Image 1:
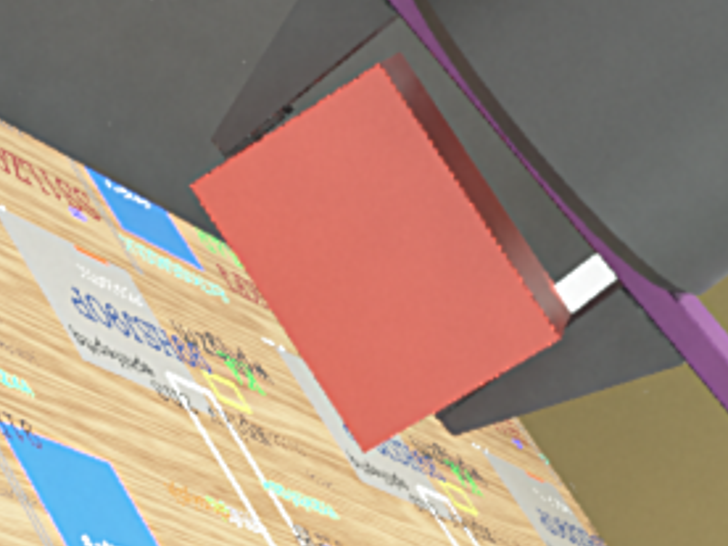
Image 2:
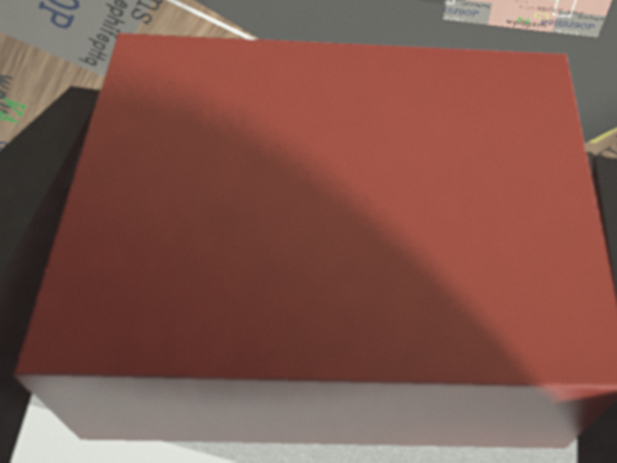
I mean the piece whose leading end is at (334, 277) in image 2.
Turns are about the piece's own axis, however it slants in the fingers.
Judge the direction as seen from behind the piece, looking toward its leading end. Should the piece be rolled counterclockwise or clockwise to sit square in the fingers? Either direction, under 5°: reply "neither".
Clockwise
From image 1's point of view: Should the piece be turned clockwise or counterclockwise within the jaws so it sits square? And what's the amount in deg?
Counterclockwise, 6°
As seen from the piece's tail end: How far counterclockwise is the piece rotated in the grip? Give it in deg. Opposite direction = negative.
+6
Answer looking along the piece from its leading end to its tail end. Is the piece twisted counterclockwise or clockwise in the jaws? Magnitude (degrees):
Clockwise, 6°
